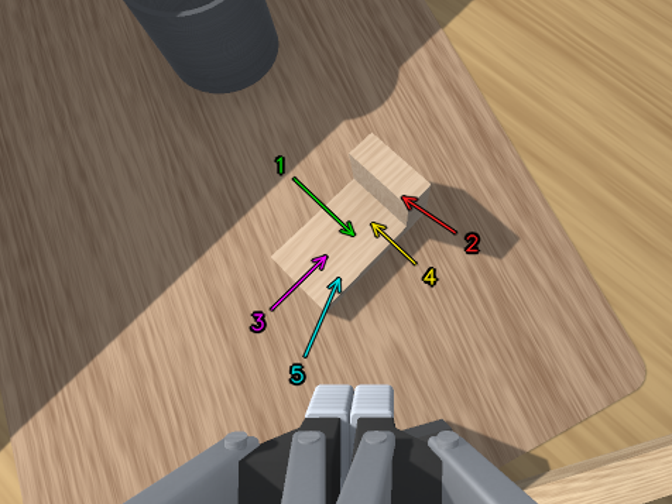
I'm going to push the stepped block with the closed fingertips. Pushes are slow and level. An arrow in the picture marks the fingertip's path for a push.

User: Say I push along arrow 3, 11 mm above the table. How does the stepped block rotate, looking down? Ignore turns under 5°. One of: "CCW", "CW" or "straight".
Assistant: straight
